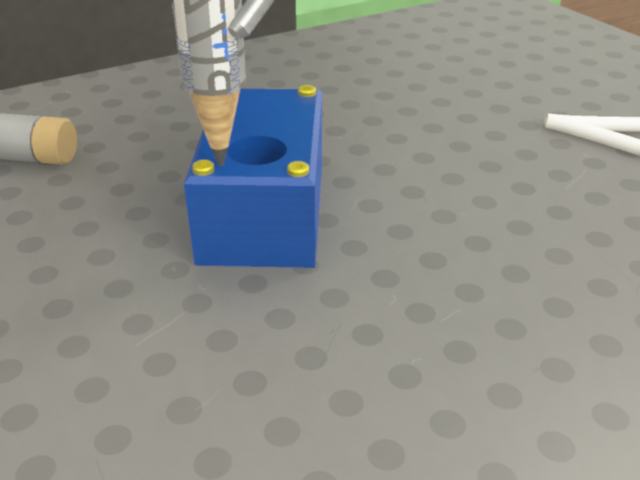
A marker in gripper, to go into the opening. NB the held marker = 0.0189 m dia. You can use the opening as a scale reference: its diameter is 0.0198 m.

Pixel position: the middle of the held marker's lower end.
(220, 164)
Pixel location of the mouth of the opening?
(257, 150)
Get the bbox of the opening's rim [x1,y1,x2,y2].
[227, 135, 286, 165]
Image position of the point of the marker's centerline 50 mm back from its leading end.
(207, 7)
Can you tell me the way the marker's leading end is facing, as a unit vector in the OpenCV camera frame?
[-0.01, 0.81, 0.58]
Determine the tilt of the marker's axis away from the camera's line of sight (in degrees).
61°
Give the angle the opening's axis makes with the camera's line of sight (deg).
61°
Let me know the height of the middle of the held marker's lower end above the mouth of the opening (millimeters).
1.2 mm
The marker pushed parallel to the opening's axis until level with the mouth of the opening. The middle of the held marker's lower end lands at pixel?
(221, 167)
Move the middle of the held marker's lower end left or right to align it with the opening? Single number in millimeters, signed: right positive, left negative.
12.0
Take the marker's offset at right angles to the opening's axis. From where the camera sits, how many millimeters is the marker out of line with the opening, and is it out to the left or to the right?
12.0 mm, to the left
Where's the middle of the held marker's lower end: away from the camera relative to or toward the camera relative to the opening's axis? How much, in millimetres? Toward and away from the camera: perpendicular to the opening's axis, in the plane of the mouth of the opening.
toward, 10.0 mm
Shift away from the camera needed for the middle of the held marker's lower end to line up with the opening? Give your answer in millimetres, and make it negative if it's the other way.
10.0
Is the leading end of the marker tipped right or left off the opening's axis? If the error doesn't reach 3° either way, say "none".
none
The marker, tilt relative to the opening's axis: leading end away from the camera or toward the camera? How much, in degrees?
toward, 1°
